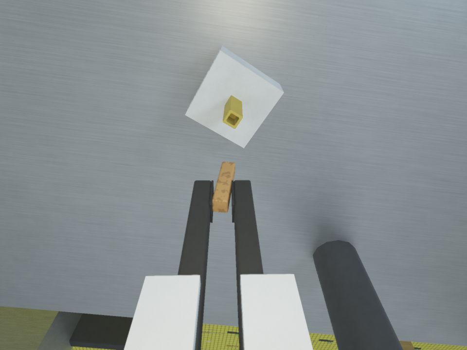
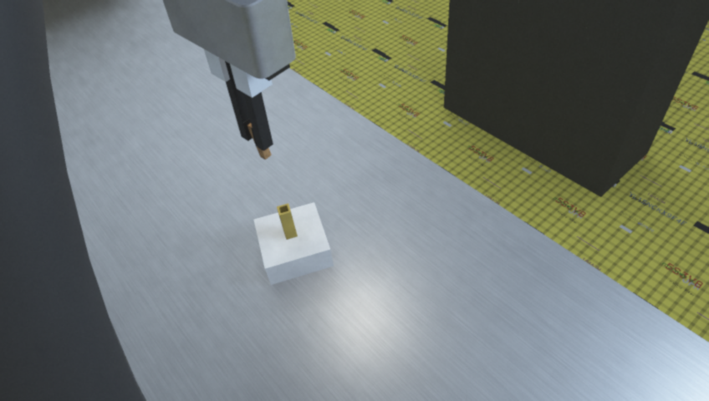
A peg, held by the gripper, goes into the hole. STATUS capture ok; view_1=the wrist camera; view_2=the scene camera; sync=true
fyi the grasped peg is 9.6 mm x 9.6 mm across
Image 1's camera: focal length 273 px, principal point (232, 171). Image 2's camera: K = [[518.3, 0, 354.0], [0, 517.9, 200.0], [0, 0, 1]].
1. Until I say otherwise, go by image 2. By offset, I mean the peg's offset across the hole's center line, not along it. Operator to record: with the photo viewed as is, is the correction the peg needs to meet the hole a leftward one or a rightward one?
Rightward
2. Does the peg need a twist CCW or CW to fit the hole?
It needs a 31° twist CW.
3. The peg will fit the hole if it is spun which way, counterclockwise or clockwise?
clockwise
